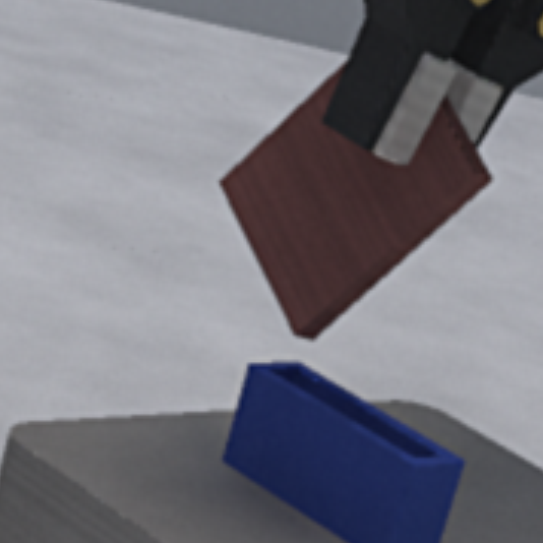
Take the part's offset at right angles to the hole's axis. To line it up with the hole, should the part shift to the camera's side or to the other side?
the camera's side
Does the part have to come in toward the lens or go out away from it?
in
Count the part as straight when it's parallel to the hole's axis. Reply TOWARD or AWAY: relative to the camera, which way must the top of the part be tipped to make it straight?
AWAY
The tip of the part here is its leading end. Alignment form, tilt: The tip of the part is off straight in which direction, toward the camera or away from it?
The tip is off straight by 11° away from the camera.
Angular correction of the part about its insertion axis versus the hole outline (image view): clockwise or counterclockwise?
counterclockwise
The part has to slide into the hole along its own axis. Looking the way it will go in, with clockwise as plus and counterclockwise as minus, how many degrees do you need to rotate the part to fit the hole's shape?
-3°
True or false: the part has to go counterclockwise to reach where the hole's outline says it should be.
True.
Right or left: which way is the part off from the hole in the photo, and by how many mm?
Left, 19.0 mm
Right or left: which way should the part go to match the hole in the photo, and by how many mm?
Right, 19.0 mm
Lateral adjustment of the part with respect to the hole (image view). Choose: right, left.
Right
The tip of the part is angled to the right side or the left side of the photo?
It is angled to the left side.
